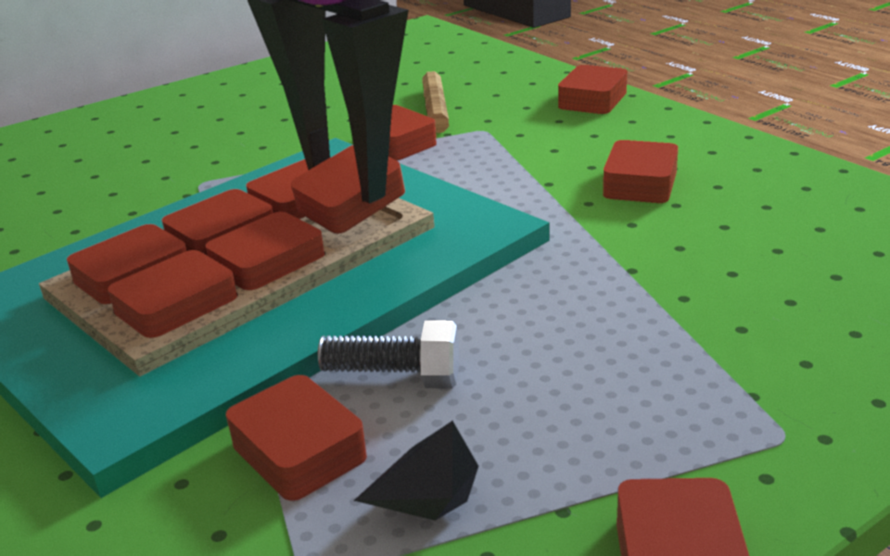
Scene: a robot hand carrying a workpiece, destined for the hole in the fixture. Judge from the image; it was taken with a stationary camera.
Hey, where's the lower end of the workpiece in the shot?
[351, 200]

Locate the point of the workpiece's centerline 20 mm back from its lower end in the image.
[345, 174]

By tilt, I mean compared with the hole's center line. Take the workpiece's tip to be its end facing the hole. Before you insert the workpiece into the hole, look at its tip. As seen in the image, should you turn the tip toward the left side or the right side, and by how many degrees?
The left side, 5 degrees

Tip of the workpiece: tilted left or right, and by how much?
Right by 5°

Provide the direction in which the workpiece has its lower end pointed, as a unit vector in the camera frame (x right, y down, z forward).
[0.13, 0.76, 0.63]

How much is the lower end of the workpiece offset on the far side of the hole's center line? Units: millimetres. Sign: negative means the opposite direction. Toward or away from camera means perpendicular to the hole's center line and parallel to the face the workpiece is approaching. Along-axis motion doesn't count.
-1.6

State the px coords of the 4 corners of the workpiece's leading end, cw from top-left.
[293, 209], [363, 167], [409, 191], [338, 236]

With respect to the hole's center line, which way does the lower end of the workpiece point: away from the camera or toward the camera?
away

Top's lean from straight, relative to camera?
8° toward the camera.

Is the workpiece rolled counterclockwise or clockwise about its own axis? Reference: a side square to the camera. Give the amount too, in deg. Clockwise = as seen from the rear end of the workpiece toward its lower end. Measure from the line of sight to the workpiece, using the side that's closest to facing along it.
counterclockwise, 32°

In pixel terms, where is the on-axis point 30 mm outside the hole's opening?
[343, 180]

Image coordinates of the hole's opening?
[348, 221]

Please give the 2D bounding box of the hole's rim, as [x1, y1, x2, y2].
[289, 195, 407, 251]

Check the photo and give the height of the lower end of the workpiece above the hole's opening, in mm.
15.8 mm

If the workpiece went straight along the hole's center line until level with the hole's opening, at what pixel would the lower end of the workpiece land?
[354, 222]

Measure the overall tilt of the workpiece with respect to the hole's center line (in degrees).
9°
